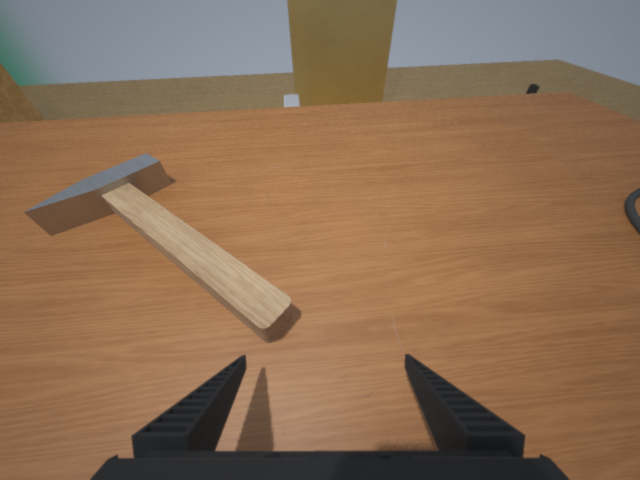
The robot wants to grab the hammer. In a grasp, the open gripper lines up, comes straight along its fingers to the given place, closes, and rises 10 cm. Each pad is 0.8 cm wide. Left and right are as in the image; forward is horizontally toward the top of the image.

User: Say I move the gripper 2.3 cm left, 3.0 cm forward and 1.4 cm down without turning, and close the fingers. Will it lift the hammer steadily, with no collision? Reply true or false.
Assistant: false

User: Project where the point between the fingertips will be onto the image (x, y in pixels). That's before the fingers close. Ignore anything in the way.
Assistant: (289, 322)

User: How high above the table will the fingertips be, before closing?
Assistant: 1.0 cm
